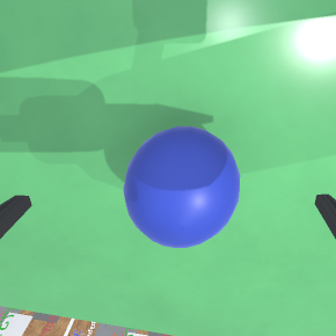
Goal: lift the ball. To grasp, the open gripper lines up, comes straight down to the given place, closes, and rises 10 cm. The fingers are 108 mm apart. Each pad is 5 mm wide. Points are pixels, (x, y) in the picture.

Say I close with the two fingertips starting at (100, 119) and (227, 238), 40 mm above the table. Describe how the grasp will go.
It's held firmly, and lifts cleanly.
